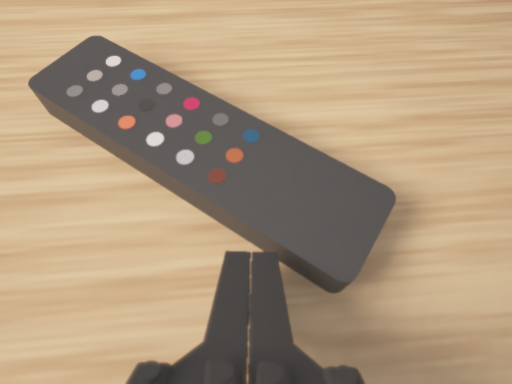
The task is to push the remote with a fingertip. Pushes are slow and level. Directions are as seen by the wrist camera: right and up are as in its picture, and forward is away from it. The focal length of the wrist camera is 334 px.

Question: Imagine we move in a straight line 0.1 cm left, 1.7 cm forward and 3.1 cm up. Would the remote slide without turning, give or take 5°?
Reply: No.

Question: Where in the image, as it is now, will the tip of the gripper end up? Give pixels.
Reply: (248, 193)

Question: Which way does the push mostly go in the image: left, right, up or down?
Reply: up

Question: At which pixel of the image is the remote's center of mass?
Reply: (198, 146)

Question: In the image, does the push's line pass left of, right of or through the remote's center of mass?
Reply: Right of it
